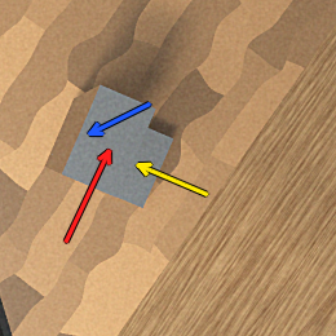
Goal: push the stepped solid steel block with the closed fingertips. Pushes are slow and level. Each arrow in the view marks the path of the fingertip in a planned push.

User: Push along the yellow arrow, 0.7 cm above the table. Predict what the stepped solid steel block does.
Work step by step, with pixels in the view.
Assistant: The push goes from [206, 194] to [138, 165].
In the view, it goes mostly left.
The center of mass is at [98, 144]. Projected to the push's height, it's at [89, 144].
The push's line passes through the center of mass.
Pushing left, through the center of mass, slides it with almost no turn.
Answer: It slides along with almost no turn.
